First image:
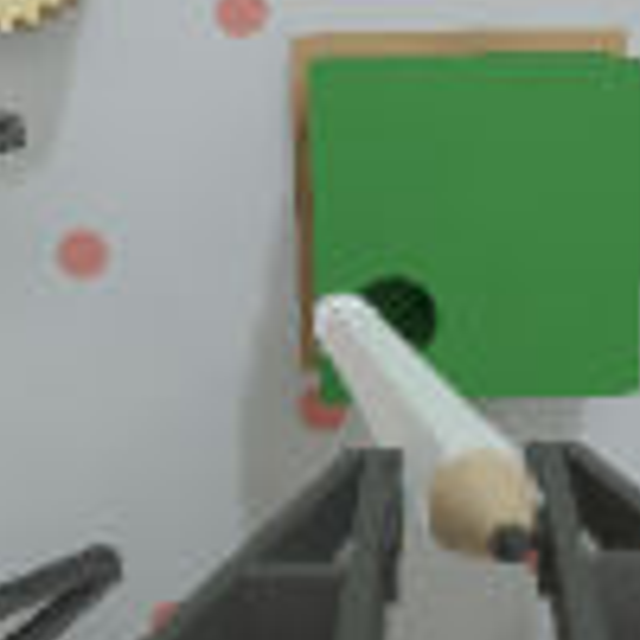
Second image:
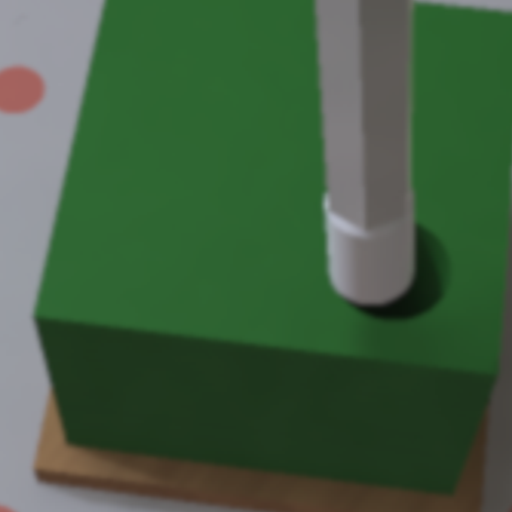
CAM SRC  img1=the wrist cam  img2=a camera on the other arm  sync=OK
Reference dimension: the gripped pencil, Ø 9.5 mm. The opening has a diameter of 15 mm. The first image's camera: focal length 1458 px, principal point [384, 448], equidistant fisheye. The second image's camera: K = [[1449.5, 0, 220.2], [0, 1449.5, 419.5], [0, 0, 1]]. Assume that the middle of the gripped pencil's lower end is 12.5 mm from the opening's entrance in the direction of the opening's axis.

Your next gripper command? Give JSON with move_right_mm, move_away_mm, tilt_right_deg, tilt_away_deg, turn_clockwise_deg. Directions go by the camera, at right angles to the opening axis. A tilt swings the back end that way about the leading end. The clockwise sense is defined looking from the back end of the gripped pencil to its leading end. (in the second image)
{"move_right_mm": 2.2, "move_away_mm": 8.9, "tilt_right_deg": 6, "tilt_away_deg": -4, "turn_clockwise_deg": 0}

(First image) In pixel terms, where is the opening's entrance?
[393, 320]

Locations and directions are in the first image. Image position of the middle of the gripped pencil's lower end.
[341, 321]

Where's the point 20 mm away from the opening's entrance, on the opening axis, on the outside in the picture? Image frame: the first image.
[398, 347]

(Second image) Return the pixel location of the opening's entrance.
[391, 268]

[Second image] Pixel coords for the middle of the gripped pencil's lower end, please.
[371, 274]

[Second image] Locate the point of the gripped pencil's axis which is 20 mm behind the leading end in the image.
[369, 161]

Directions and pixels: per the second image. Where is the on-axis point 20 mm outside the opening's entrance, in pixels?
[409, 177]

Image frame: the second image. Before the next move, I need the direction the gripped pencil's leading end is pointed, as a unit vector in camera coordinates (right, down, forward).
[0.10, 0.50, 0.86]

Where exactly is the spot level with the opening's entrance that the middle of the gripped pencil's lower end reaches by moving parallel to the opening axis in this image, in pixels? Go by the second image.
[362, 326]

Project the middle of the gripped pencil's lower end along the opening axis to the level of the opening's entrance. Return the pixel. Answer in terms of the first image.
[341, 305]
